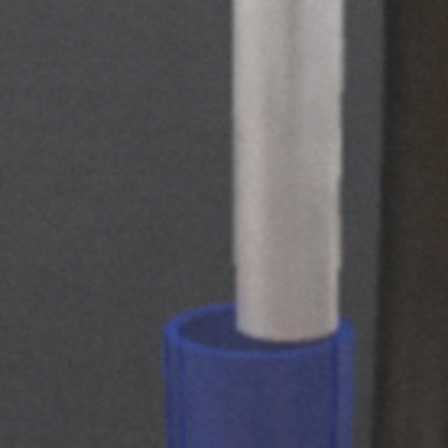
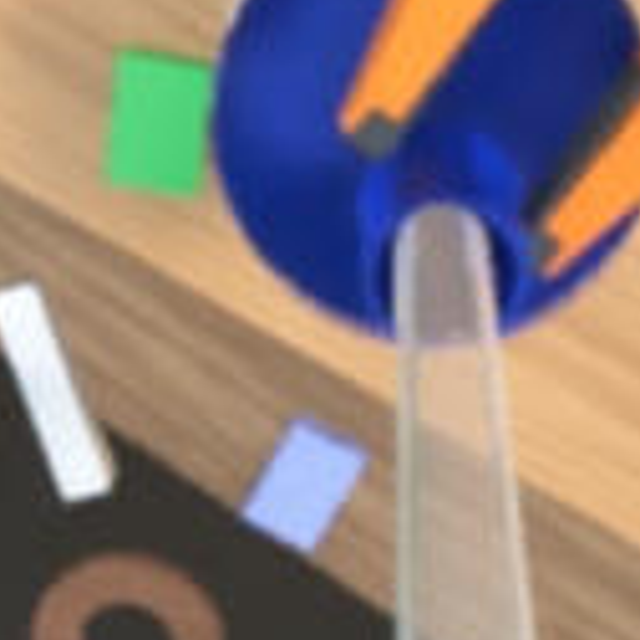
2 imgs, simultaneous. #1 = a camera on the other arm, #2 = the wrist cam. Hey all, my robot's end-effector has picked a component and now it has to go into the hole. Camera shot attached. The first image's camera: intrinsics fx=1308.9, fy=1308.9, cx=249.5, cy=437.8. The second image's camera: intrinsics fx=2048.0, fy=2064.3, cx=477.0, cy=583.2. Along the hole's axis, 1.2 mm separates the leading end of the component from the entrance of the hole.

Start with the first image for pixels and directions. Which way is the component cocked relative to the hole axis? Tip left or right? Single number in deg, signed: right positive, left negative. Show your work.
Tip at (286, 325)
20 mm back along its center line: (287, 136)
If it were straight, that would be at (287, 136)
The difference has a component of 0.0 px right
At about 9.82 px/mm, that's 0.0 / 9.82 = 0.0 mm
Its back end leans asin(0.0 / 20) = 0° that way
So: 0
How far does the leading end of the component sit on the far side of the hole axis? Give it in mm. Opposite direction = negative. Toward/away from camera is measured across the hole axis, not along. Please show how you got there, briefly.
The first image: tip at (286, 325), hole at (258, 327)
The second image: tip at (441, 247), hole at (446, 277)
Let g be the gap along the axis, d the offset away from the first image's camera, and s the offset to the right in the first image
s ≈ 3.1 mm
In the first image it looks 0.2 mm out along the axis: 0.96 g + 0.29 d = 0.2
In the second image it looks -0.3 mm across the axis (right is positive): -0.67 d - 0.74 s = -0.3
Solving: g = 1.1 mm, d = -3.0 mm
So: -3.0
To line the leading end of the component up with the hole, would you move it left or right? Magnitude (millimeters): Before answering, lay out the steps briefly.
Tip at (286, 325), hole at (258, 327)
Gap along the axis ≈ 1.2 mm
Pushed straight in, it lands at (286, 335)
Its miss has a component of 28.7 px right
Scale that way ≈ 9.18 px/mm
Offset = 28.7 / 9.18 = 3.1 mm
So: left, 3.1 mm
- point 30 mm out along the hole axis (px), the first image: (256, 44)
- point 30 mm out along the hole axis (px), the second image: (452, 372)
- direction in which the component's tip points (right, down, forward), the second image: [-0.04, -0.48, 0.88]
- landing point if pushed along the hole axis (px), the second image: (441, 243)
